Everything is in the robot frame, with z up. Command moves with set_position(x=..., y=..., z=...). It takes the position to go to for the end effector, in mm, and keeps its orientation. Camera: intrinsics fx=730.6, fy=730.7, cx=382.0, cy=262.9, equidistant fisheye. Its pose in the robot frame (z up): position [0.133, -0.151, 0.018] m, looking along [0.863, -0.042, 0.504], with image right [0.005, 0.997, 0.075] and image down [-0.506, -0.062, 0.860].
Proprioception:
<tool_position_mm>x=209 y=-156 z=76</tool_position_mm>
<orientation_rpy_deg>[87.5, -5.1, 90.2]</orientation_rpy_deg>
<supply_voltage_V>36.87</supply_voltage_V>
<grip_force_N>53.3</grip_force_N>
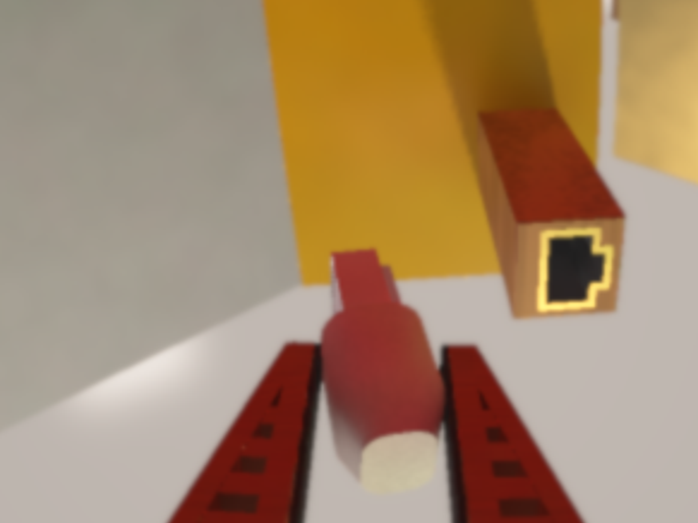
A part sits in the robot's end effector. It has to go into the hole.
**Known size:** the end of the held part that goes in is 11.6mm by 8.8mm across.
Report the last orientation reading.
[87.5, -5.1, 90.2]
